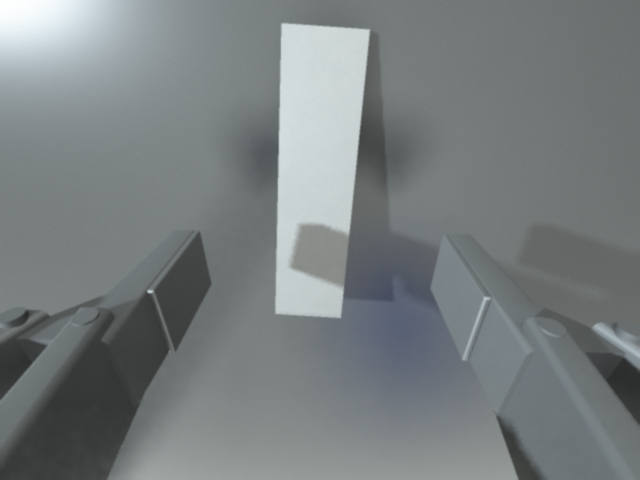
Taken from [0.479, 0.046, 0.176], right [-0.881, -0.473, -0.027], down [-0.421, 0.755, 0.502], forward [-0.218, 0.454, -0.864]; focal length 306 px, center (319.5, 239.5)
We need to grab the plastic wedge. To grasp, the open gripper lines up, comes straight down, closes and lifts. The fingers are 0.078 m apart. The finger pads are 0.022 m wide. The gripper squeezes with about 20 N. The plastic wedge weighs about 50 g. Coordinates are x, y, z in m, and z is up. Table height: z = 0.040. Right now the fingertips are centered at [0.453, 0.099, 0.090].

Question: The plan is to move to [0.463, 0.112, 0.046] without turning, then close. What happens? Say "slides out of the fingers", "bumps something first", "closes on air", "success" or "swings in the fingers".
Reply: success

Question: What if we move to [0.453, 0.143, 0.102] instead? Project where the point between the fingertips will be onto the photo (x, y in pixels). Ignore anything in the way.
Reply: [262, 366]
